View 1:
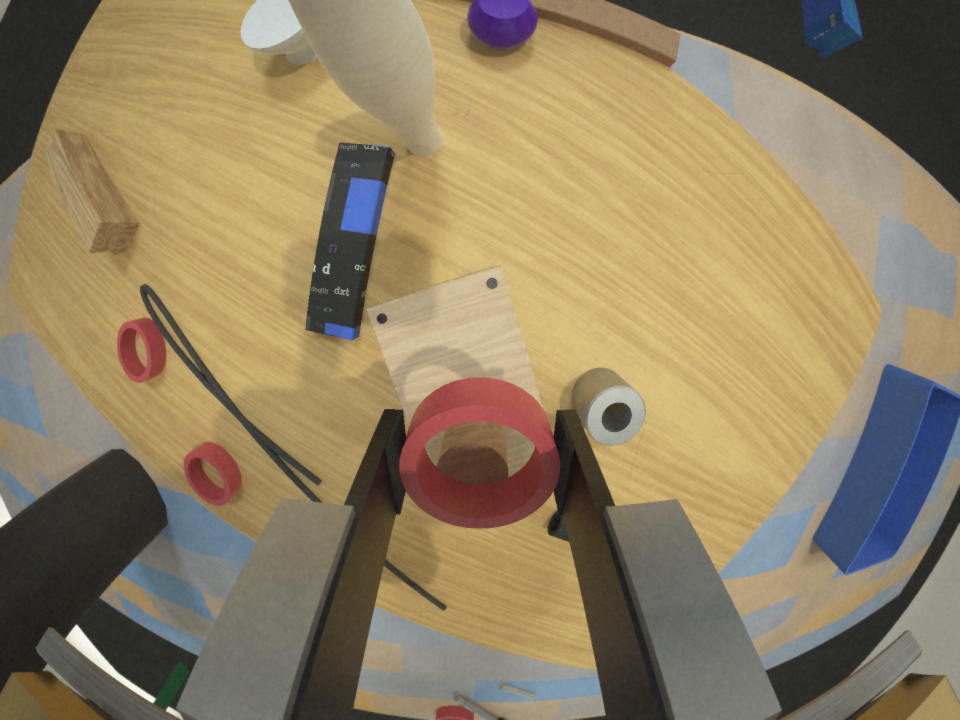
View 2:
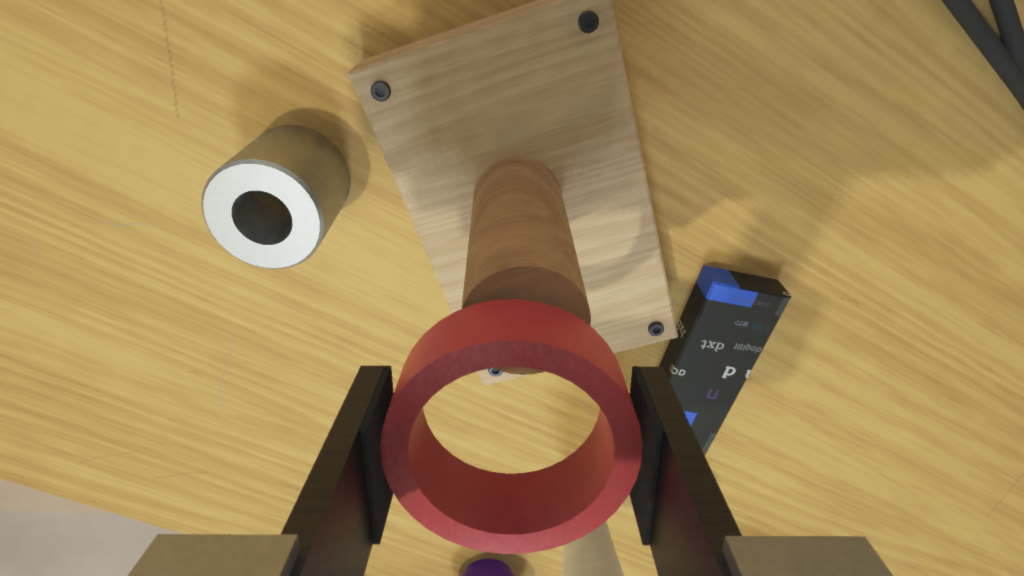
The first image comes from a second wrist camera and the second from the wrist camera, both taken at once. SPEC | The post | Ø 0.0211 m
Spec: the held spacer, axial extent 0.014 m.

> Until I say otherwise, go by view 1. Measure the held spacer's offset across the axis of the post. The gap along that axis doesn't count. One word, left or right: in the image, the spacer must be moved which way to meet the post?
left

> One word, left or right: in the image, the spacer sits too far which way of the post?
right

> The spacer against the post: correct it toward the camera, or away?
away

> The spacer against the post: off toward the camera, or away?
toward the camera

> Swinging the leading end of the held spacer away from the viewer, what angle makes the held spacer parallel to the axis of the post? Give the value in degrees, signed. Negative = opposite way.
8

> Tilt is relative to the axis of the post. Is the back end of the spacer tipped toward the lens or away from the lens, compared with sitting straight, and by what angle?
Away from the lens, 8°

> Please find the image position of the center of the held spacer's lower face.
(479, 441)

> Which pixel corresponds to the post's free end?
(472, 475)

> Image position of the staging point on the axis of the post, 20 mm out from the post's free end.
(468, 517)

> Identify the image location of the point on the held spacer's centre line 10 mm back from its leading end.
(479, 465)

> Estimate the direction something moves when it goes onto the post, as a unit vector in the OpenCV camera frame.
[0.02, -0.25, 0.97]

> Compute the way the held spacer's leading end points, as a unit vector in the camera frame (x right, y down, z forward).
[0.00, -0.38, 0.92]

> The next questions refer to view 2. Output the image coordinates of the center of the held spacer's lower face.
(511, 402)

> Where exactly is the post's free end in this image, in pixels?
(525, 323)

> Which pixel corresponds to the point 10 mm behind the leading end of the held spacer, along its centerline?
(511, 439)

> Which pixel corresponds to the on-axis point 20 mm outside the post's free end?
(531, 409)

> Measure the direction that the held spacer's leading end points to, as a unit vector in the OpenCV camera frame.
[0.00, -0.38, 0.92]

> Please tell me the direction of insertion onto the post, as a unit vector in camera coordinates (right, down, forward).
[-0.02, -0.51, 0.86]

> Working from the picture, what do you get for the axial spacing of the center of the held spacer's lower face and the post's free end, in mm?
4.0

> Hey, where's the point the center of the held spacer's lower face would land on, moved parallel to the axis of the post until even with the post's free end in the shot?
(511, 386)

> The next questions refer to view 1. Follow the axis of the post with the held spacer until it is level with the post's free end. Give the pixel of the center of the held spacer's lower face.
(480, 434)

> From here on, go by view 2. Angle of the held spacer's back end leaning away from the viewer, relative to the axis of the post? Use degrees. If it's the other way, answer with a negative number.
-8

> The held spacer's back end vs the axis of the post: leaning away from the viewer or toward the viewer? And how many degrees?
8° toward
